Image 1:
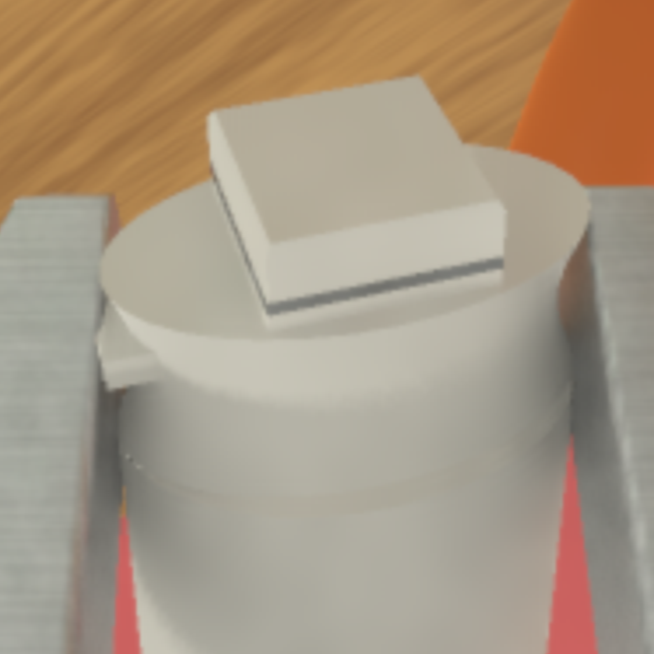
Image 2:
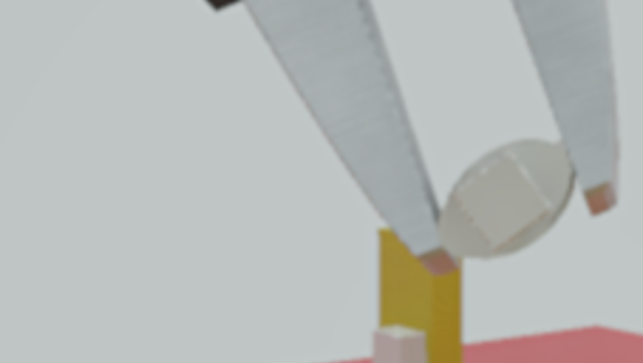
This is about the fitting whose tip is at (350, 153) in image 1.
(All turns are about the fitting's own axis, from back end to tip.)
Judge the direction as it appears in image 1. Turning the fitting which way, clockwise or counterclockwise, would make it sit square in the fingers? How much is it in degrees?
Clockwise, 16°
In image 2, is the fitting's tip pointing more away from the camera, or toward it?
Toward
